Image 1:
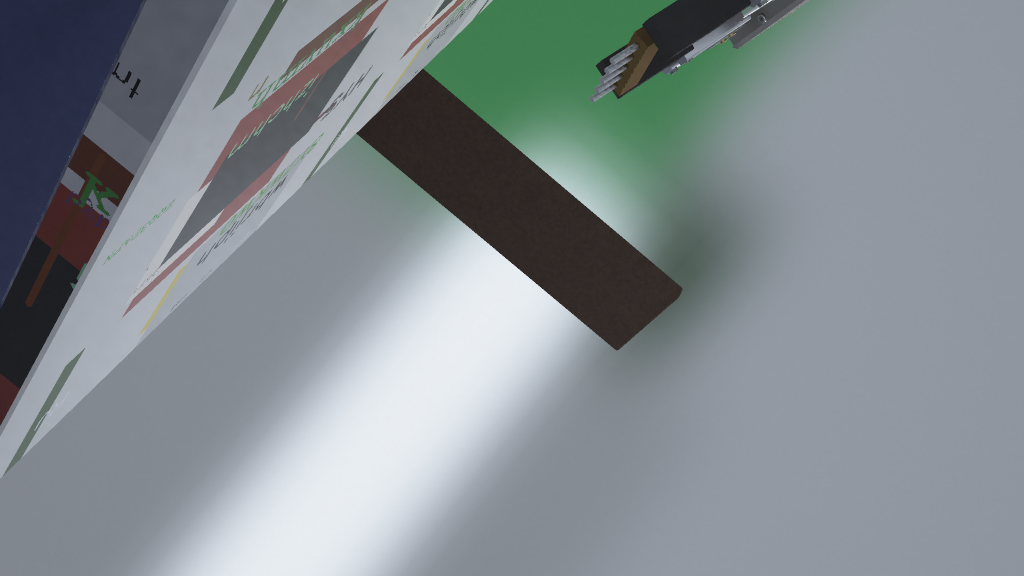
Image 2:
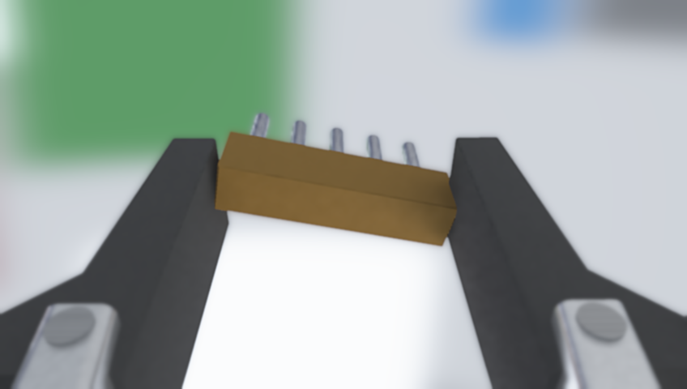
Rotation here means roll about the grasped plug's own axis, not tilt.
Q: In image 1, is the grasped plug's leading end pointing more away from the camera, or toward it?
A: Toward

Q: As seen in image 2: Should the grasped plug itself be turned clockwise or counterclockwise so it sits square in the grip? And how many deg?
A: Counterclockwise, 13°

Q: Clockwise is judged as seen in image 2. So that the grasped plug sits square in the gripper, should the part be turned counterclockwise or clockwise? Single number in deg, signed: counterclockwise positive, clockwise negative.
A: 13

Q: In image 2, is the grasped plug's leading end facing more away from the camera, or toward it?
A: Away
